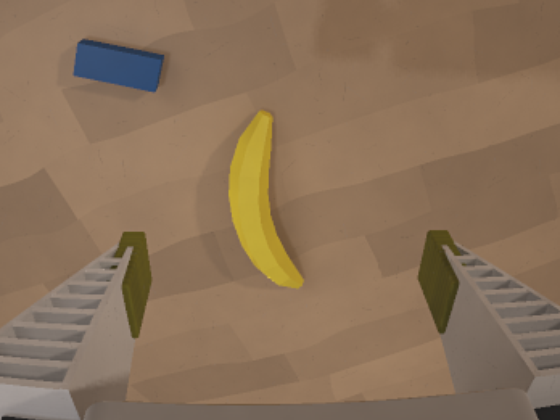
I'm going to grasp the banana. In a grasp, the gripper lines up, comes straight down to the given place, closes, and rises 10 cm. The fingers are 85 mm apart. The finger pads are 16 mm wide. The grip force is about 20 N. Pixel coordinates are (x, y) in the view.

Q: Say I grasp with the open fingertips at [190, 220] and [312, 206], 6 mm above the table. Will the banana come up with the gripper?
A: Yes
